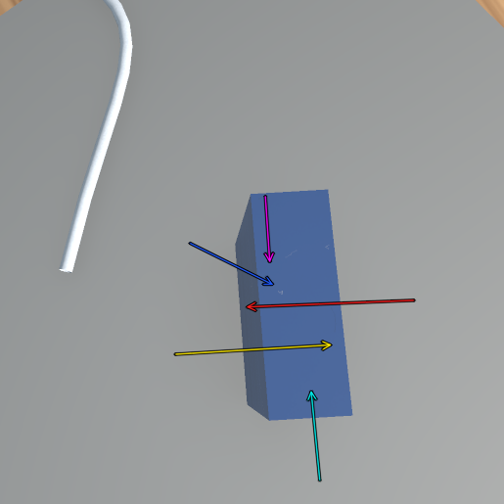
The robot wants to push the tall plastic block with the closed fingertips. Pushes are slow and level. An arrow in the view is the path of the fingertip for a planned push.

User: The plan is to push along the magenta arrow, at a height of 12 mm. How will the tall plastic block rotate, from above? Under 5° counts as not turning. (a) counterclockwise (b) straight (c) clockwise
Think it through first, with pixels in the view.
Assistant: The push goes from [265, 196] to [269, 261].
In the view, it goes mostly down.
The center of mass is at [281, 312]. Projected to the push's height, it's at [273, 317].
The push's line passes through the center of mass.
Pushing down, through the center of mass, slides it with almost no turn.
Answer: b
